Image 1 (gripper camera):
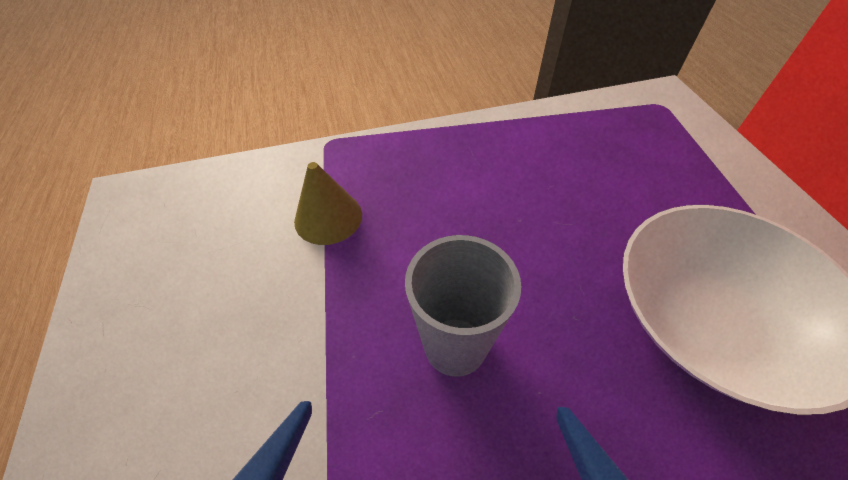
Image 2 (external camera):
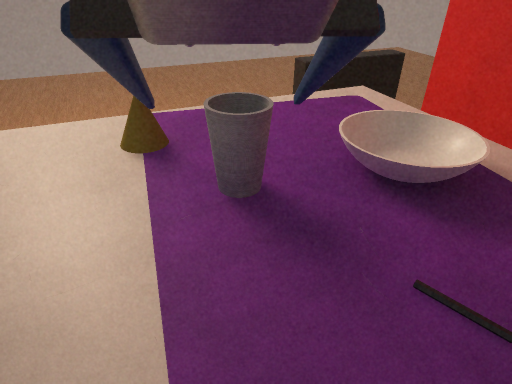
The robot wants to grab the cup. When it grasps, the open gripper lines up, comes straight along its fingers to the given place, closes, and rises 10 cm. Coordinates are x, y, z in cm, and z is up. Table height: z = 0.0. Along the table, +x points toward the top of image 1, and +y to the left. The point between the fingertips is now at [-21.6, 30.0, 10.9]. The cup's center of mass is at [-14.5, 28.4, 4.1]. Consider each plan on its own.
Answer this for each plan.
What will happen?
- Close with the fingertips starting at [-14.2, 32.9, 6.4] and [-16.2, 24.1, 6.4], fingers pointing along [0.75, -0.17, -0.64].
It's held firmly, and lifts cleanly.
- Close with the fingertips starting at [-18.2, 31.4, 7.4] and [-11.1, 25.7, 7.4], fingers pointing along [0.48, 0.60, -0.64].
It's held firmly, and lifts cleanly.
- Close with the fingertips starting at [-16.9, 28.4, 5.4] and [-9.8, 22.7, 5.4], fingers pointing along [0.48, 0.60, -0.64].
A finger hits the cup on the way in.
